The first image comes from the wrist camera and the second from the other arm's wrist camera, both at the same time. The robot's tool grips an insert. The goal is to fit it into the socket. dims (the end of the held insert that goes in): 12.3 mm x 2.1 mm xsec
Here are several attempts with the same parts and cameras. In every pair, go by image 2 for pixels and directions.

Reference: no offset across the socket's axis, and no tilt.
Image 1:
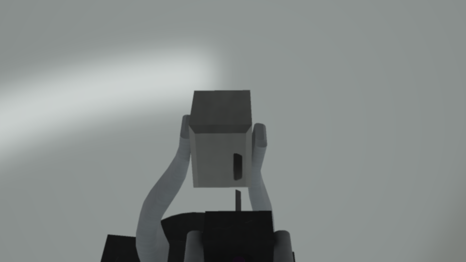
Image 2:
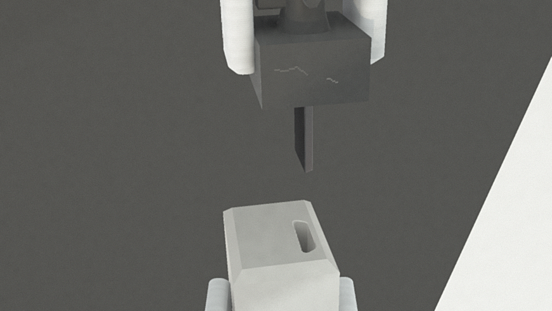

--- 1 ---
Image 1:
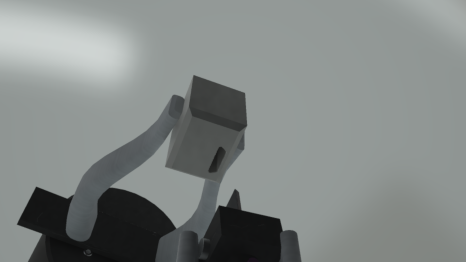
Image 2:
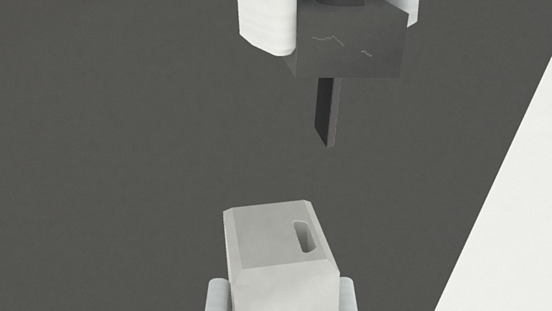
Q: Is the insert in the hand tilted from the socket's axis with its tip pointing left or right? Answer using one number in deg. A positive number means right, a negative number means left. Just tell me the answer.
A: -5
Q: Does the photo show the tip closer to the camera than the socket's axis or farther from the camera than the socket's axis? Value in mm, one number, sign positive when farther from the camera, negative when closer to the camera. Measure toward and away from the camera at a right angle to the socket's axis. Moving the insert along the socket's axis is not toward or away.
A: 3.3
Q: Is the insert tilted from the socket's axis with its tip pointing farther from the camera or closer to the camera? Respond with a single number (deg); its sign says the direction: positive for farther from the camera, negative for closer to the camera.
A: -1
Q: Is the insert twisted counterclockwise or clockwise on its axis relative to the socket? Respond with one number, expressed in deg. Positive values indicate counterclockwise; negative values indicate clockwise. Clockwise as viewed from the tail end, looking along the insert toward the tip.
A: 1
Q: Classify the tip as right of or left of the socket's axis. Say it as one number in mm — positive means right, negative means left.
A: 4.7
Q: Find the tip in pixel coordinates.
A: (324, 137)
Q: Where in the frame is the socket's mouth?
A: (304, 235)

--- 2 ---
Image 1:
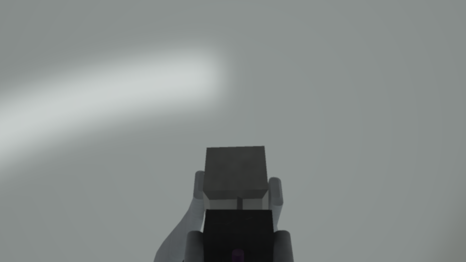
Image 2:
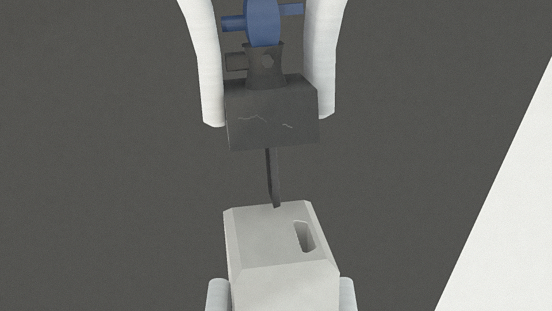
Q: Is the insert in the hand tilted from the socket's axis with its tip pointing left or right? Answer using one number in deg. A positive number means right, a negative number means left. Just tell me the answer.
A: 2
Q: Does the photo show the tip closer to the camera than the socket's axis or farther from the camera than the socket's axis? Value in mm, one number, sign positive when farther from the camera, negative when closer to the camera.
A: 12.8
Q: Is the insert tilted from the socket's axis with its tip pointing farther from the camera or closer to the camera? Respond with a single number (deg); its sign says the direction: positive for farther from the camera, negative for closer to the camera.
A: -8
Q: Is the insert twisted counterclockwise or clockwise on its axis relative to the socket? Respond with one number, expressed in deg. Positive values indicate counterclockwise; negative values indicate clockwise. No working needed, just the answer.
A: -1
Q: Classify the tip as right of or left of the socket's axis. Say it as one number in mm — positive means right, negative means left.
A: -7.5
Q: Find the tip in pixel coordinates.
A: (274, 199)
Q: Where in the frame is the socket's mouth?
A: (304, 235)

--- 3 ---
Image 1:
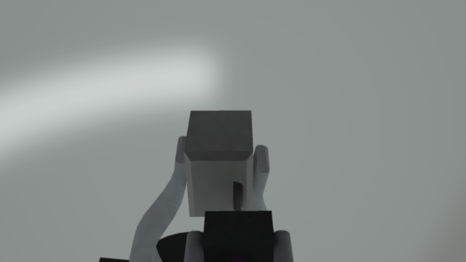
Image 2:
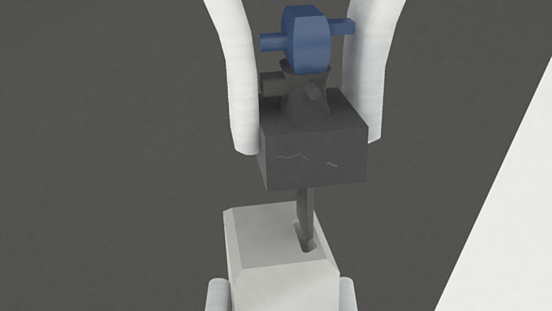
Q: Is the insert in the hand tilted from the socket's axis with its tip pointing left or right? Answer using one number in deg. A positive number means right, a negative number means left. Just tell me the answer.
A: 0
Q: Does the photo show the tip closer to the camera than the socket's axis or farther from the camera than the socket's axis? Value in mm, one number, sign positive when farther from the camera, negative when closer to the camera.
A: -0.3
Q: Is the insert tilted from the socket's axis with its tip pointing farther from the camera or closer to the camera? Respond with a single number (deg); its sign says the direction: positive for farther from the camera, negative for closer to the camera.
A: 0
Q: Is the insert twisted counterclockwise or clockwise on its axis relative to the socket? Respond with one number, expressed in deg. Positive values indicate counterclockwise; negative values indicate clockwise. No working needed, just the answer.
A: 0
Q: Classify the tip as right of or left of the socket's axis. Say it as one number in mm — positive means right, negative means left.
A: 0.2
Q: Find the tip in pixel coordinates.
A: (305, 227)
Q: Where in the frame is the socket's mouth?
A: (304, 235)

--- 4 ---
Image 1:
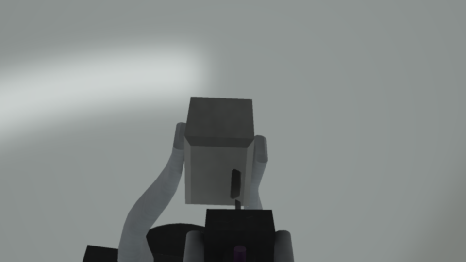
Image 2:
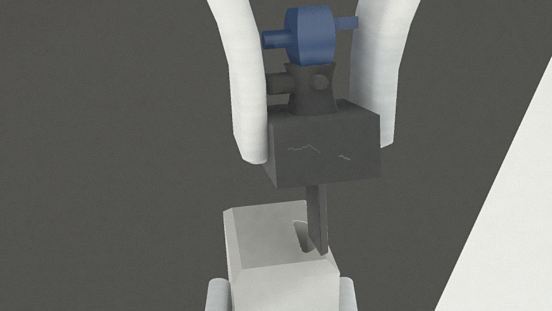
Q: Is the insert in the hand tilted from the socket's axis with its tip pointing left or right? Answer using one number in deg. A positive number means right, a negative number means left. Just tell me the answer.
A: 3
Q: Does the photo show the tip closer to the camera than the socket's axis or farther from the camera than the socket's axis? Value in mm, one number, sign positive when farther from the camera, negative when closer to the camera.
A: -10.0
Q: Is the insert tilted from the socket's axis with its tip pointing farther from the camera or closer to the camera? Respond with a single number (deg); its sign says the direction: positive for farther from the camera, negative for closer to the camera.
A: -12
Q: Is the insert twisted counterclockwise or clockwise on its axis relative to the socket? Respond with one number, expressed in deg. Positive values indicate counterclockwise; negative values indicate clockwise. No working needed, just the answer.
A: 2
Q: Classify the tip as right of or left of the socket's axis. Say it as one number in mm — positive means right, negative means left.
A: 3.4
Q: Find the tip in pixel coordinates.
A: (318, 245)
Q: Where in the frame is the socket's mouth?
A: (304, 235)
